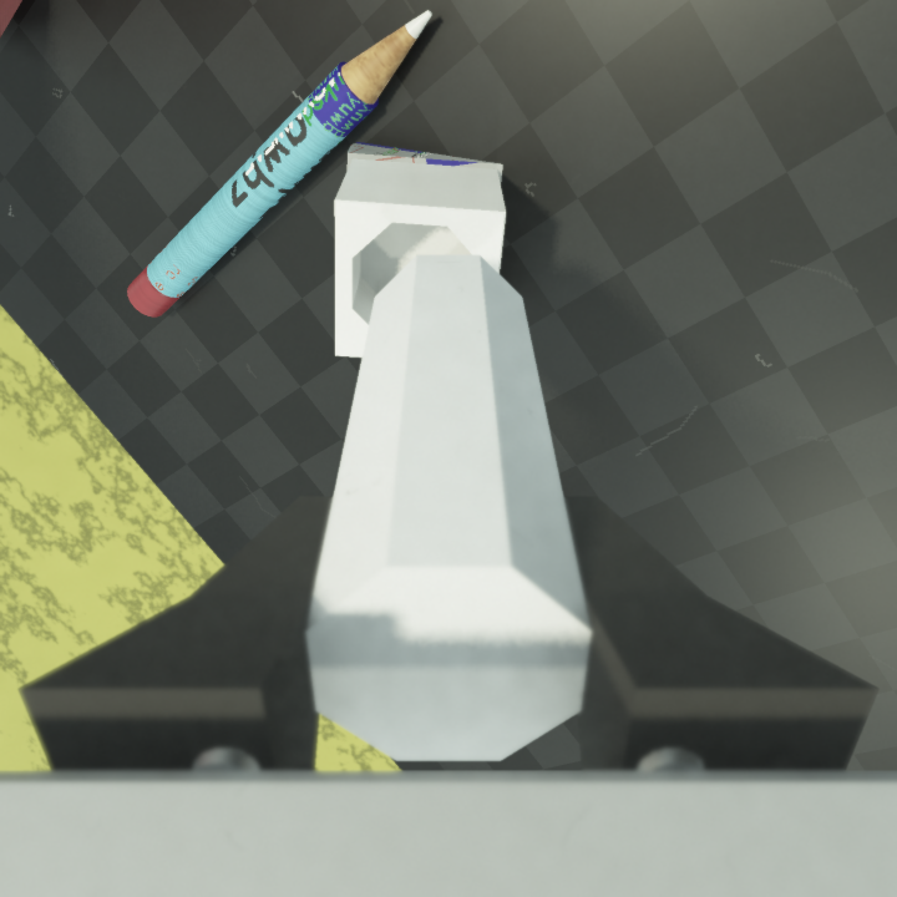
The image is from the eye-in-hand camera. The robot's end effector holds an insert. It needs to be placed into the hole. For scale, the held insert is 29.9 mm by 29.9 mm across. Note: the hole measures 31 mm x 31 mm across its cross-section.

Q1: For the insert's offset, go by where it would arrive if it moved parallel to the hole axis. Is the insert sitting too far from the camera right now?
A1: No

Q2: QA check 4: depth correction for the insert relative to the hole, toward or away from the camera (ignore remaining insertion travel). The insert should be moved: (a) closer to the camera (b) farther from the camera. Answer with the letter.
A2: b

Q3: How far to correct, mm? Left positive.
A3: 7.5 mm
